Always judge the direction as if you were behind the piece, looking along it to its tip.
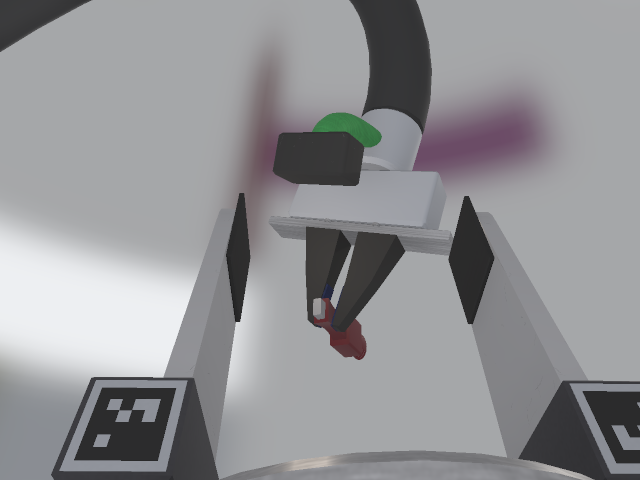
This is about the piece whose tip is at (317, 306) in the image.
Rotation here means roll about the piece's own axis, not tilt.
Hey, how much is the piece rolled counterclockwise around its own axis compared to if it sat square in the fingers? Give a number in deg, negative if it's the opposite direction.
-19
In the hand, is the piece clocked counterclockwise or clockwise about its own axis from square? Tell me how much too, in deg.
19° clockwise
